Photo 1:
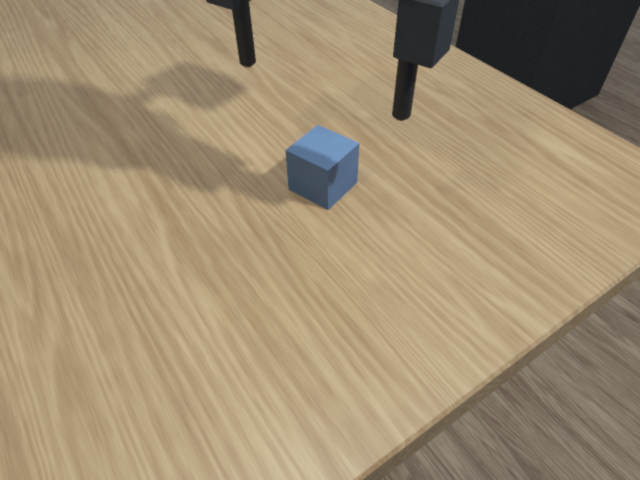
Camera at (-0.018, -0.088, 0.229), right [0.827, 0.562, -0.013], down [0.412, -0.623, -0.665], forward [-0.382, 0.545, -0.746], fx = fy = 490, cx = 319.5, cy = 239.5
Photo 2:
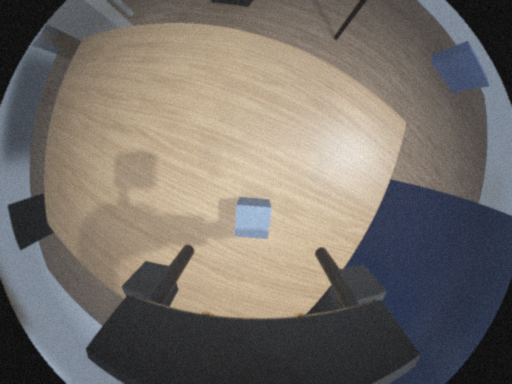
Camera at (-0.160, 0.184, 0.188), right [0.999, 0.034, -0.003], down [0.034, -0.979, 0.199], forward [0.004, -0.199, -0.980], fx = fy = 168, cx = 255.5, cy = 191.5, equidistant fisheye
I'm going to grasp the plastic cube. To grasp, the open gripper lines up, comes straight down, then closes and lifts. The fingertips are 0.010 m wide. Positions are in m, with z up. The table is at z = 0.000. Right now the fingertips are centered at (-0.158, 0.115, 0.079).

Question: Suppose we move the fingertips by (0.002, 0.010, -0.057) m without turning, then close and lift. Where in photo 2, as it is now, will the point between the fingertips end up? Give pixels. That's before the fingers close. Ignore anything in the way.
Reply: (257, 215)

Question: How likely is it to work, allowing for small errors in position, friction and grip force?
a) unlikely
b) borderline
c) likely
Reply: c

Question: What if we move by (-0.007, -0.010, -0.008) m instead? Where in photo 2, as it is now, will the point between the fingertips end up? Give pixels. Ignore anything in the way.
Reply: (246, 257)

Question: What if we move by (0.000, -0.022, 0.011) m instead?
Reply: (253, 284)

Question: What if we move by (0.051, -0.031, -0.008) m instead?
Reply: (310, 276)

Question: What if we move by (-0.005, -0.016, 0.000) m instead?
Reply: (247, 269)
